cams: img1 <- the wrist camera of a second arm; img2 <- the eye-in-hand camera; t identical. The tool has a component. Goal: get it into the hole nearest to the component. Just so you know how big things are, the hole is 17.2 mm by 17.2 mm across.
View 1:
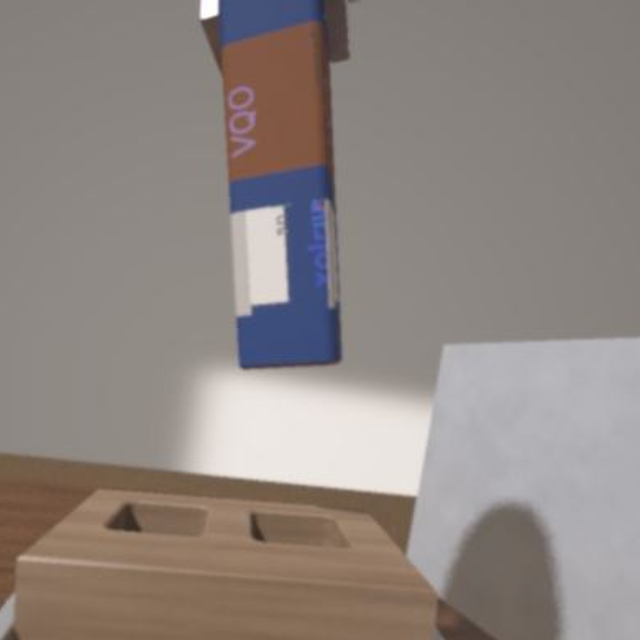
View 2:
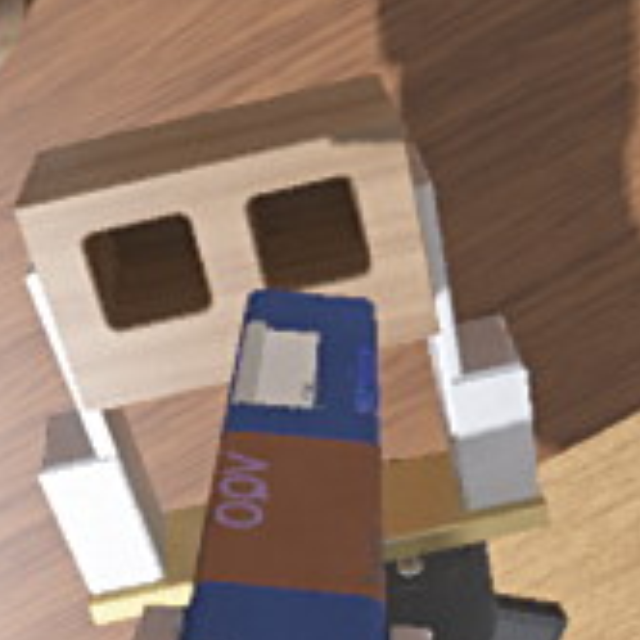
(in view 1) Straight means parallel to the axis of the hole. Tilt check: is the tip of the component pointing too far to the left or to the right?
right
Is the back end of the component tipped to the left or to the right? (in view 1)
left
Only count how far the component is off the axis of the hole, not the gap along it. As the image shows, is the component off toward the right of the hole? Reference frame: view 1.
No
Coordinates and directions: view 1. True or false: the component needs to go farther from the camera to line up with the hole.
True
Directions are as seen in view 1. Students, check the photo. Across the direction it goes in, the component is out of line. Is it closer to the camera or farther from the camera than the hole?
Closer
